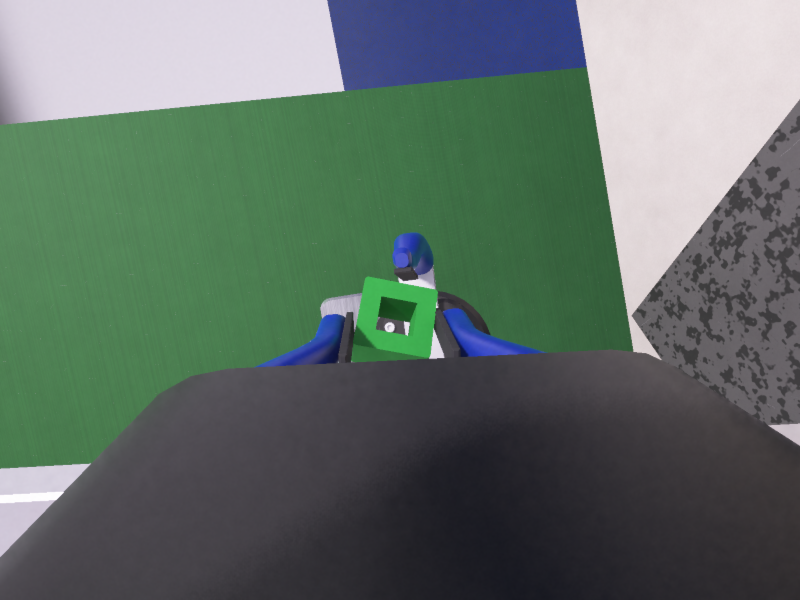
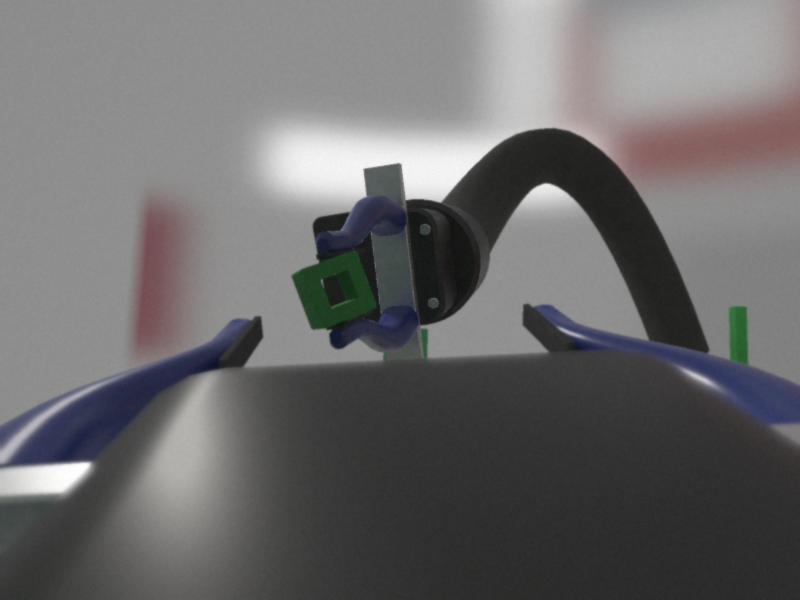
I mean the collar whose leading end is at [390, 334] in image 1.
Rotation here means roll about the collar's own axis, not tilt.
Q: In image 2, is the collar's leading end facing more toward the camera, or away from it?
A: toward
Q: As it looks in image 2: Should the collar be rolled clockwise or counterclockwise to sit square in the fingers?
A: clockwise
